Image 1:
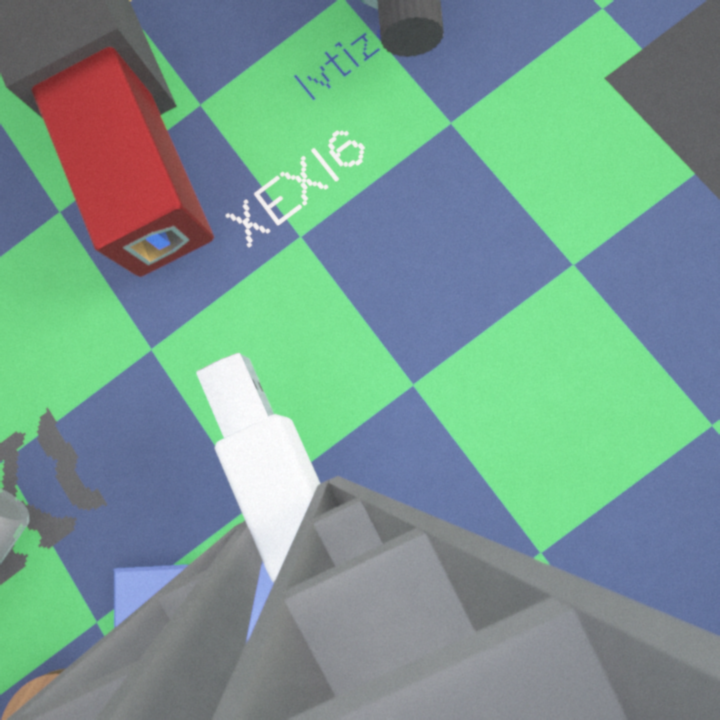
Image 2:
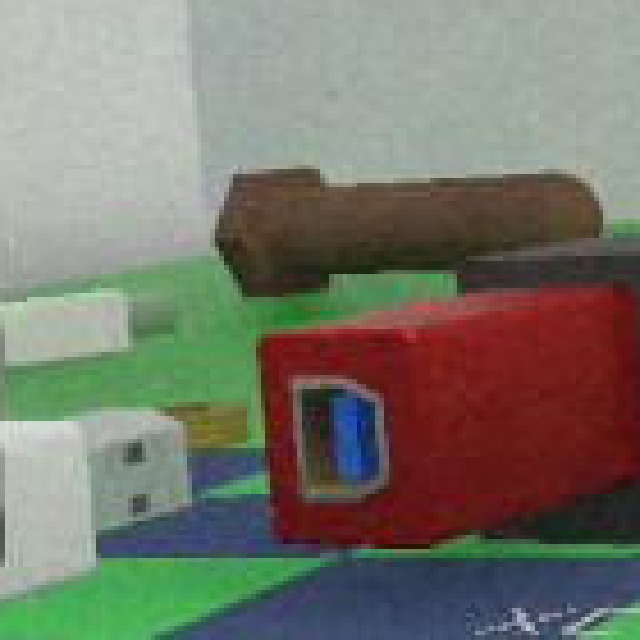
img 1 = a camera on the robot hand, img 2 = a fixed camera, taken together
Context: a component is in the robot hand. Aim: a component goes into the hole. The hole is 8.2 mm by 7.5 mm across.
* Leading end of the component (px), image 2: (151, 463)
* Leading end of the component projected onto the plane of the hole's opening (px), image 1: (168, 233)
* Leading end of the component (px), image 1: (224, 364)
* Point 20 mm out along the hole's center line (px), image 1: (201, 345)
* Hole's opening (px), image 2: (340, 438)
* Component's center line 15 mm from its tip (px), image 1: (260, 447)
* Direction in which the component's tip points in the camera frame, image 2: [0.61, -0.02, 0.79]
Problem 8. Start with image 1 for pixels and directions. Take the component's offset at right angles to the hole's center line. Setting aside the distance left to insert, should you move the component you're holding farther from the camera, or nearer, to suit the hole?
Farther
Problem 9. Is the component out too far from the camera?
No
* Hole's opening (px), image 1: (158, 244)
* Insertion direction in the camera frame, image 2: [0.62, 0.01, 0.79]
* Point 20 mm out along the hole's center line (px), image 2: (175, 480)
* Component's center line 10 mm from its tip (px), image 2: (55, 490)
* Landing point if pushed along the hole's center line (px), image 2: (366, 411)
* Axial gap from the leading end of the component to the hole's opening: 25.5 mm
